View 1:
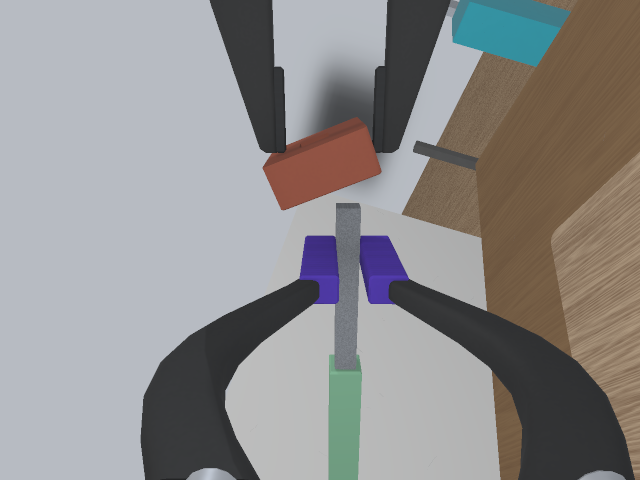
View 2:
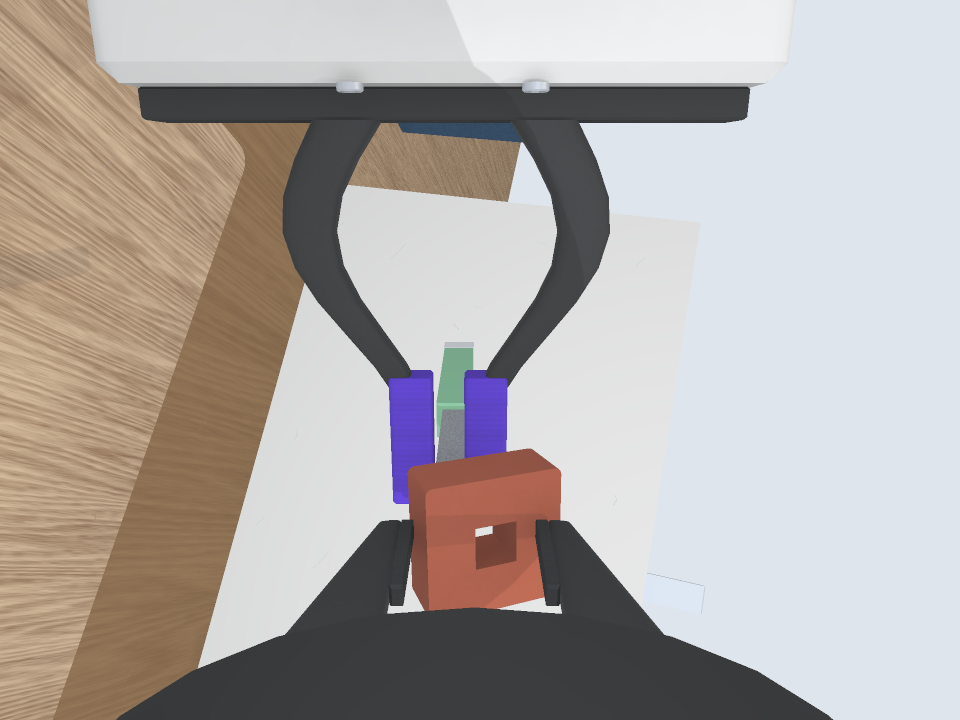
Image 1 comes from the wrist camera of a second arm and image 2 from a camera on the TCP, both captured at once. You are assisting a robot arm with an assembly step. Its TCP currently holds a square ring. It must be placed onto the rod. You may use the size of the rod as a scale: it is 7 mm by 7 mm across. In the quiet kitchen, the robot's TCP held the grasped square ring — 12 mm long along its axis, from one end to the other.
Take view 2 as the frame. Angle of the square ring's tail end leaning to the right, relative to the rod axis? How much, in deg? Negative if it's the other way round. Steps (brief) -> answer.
Leading end at (473, 518)
10 mm back along its center line: (492, 541)
If it were straight, that would be at (473, 546)
The difference has a component of 19.2 px to the right
At about 5.36 px/mm, that's 19.2 / 5.36 = 3.6 mm
Its tail end leans asin(3.6 / 10) = 21° that way, so its leading end points to the left
So: 21

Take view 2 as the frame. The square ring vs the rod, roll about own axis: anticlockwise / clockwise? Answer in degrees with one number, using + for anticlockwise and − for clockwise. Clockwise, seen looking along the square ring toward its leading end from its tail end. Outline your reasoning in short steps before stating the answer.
Across its leading end, its midline runs from (409, 530) to (533, 507)
Matched to the rod, that would run from (409, 530) to (533, 507)
So it's rolled about 0°
So: 0

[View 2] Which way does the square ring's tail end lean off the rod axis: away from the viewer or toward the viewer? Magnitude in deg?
toward, 5°

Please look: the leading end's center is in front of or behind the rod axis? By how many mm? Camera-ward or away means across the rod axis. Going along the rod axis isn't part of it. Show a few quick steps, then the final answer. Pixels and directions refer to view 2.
View 2: leading end at (473, 518), rod at (447, 518)
View 1: leading end at (329, 180), rod at (348, 205)
Let g be the gap along the axis, d the offset away from view 2's camera, and s the offset to the right in view 2
s ≈ 5.4 mm
In view 2 it looks -0.4 mm out along the axis: 0.51 g + 0.86 d - 0.03 s = -0.4
In view 1 it looks 6.9 mm out along the axis: 0.97 g + 0.23 d - 0.01 s = 6.9
Solving: g = 8.4 mm, d = -5.3 mm
So: in front, 5.3 mm

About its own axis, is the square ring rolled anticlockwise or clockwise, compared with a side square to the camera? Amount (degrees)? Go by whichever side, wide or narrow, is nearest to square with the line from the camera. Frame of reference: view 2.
clockwise, 35°
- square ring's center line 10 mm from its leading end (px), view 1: (316, 145)
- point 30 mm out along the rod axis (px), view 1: (350, 97)
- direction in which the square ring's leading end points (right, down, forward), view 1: [0.36, 0.86, 0.35]
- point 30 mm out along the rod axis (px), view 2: (440, 610)
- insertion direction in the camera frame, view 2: [0.00, -0.31, 0.95]
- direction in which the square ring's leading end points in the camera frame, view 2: [-0.36, -0.22, 0.91]
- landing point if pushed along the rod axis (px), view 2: (473, 498)
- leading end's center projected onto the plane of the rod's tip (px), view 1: (329, 209)
